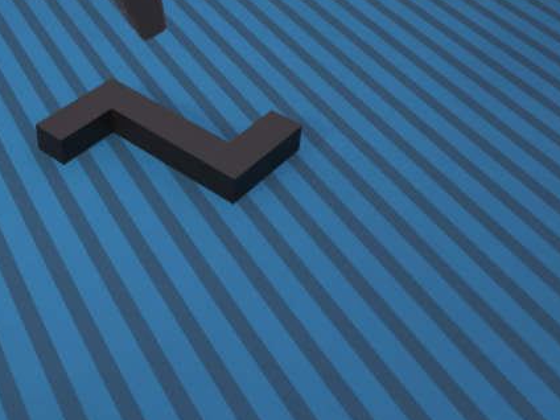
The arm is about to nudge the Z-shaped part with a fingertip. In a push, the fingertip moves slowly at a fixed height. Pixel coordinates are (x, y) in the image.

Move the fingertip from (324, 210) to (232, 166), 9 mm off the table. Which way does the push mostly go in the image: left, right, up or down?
left

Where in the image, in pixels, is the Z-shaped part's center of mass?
(168, 137)

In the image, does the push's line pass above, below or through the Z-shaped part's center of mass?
Through it

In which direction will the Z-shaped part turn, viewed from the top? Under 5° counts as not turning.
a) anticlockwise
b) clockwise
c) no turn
c
